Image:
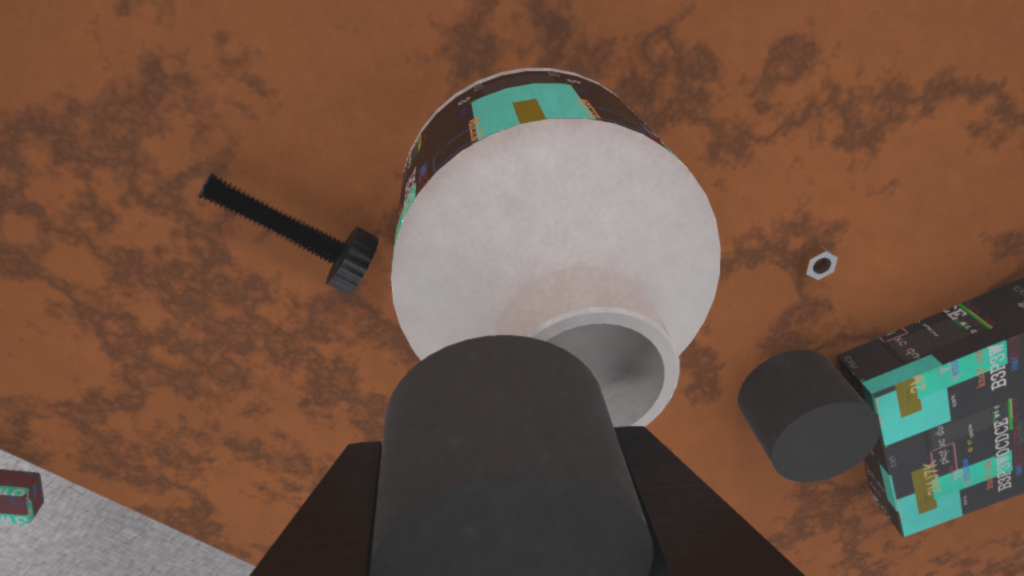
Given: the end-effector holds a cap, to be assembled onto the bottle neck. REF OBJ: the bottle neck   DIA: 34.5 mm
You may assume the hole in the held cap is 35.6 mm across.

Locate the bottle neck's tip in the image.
[590, 385]
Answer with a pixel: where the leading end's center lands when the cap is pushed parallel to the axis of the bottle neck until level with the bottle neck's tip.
[493, 394]
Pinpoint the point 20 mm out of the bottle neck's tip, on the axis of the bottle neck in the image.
[617, 466]
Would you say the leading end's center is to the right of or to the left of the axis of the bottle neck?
Left
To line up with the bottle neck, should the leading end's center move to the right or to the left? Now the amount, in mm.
Right, 18 mm
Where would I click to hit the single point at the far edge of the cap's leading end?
[516, 494]
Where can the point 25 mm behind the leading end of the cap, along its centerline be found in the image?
[510, 547]
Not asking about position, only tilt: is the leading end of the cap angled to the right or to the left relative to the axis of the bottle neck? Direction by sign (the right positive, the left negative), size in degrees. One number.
0
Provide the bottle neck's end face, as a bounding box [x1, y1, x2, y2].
[503, 312, 676, 448]
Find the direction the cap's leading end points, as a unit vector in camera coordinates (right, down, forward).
[-0.10, -0.52, 0.85]
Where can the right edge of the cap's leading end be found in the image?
[603, 400]
